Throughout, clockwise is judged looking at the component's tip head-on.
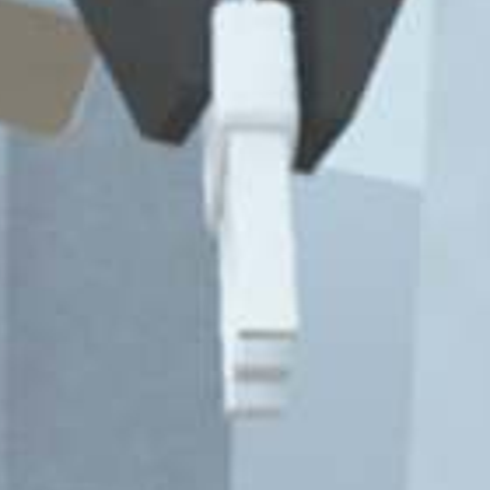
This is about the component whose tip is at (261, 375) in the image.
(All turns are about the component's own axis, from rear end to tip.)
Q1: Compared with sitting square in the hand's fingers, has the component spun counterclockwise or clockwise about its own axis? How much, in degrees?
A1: Counterclockwise, 19°

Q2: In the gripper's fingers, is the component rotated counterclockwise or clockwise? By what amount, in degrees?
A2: Counterclockwise, 19°
